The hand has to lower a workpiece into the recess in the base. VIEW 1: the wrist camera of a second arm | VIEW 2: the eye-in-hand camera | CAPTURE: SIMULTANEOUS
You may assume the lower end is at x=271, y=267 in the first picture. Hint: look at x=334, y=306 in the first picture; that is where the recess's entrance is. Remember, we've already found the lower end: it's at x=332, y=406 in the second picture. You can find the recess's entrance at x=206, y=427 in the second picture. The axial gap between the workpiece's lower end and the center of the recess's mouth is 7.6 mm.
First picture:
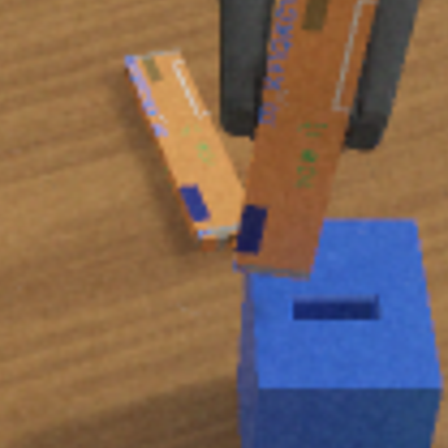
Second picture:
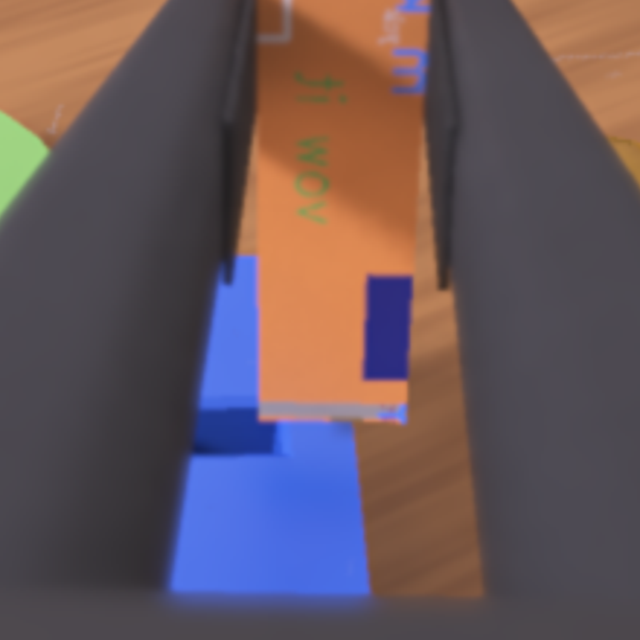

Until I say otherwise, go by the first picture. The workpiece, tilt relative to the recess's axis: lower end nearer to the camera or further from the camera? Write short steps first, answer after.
If it were straight, the workpiece would be seen about 49° from end-on
It's seen about 39° from end-on
Its rear end leans 49 - 39 = 10° nearer to the camera, so its lower end points further from the camera
Answer: further
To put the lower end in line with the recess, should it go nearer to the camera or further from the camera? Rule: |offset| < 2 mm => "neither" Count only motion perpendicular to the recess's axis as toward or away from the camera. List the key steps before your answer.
The first picture: lower end at x=271, y=267, recess at x=334, y=306
The second picture: lower end at x=332, y=406, recess at x=206, y=427
Let g be the gap along the axis, d the offset away from the first picture's camera, and s the offset to the right in the first picture
s ≈ -12.6 mm
In the first picture it looks 6.3 mm out along the axis: 0.74 g + 0.67 d + 0.02 s = 6.3
In the second picture it looks 2.8 mm out along the axis: 0.55 g - 0.84 d + 0.02 s = 2.8
Solving: g = 7.6 mm, d = 1.4 mm
Answer: neither
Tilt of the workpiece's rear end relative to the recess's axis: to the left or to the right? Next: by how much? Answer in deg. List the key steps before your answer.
Lower end at x=271, y=267
50 mm back along its center line: x=309, y=82
If it were straight, that would be at x=290, y=44
The difference has a component of 23.6 px to the right
At about 6.04 px/mm, that's 23.6 / 6.04 = 3.9 mm
Its rear end leans asin(3.9 / 50) = 4° that way, so its lower end points to the left
Answer: right, 4°
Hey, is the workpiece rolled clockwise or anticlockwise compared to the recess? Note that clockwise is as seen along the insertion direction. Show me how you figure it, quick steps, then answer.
Across its lower end, its midline runs from x=234, y=262 to x=307, y=271
Matched to the recess, that would run from x=234, y=265 to x=307, y=268
So it's rolled about 6° clockwise
Answer: clockwise
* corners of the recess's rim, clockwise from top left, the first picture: x=292, y=296, x=374, y=296, x=376, y=316, x=293, y=316
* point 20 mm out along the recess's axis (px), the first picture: x=344, y=226
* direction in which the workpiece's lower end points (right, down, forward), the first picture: [0.01, 0.51, 0.86]
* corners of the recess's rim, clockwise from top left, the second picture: x=130, y=405, x=279, y=402, x=282, y=448, x=131, y=452
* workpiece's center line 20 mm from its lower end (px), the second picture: x=336, y=257
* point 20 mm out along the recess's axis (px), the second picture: x=215, y=312
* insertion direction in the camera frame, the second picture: [-0.11, 0.69, 0.71]
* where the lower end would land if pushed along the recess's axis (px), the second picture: x=325, y=447
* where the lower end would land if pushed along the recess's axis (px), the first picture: x=268, y=296
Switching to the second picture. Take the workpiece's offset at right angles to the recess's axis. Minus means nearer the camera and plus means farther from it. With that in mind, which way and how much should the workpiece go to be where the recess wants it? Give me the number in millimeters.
+0.9 mm
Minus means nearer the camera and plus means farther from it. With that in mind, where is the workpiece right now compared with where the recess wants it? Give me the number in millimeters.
-0.9 mm
